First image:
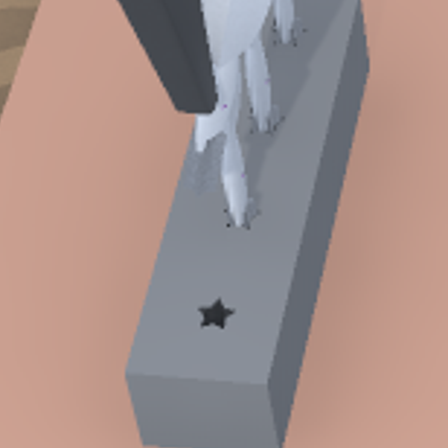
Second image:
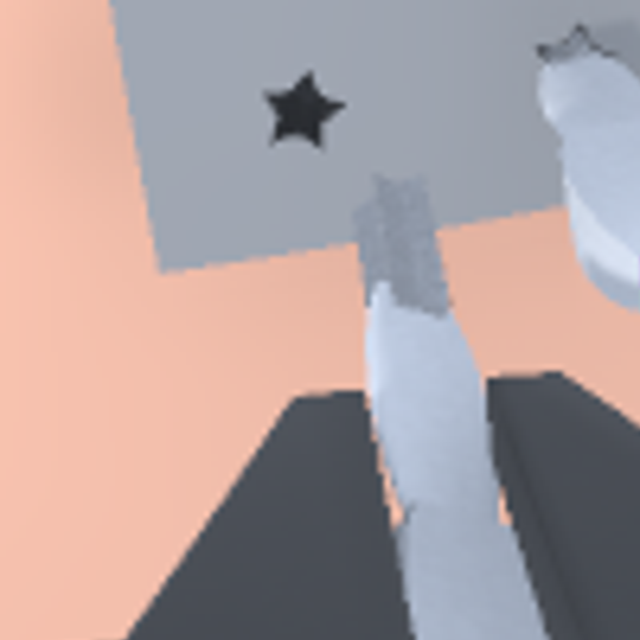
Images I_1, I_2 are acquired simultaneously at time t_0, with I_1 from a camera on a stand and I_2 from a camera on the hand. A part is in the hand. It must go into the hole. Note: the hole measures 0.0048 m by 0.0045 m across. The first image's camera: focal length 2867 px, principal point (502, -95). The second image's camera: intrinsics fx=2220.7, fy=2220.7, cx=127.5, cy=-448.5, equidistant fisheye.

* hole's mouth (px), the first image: (215, 314)
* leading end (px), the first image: (200, 185)
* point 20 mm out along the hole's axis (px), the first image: (196, 223)
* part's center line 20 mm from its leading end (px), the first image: (218, 92)
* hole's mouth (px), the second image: (302, 112)
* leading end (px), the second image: (394, 201)
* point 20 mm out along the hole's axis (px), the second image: (310, 207)
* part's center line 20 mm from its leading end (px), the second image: (433, 424)
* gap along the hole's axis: 22 mm
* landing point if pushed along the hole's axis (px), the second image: (372, 96)
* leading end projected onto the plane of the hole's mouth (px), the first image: (220, 288)
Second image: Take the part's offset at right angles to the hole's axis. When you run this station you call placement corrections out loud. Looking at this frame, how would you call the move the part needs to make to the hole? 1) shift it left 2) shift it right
1
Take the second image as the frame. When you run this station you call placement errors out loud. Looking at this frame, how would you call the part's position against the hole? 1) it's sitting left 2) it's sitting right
2
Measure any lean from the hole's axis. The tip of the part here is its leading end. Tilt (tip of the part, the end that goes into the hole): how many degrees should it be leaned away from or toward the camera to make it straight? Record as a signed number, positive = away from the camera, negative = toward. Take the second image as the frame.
14°
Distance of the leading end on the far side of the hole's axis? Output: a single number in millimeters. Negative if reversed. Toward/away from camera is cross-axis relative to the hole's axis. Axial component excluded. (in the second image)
0
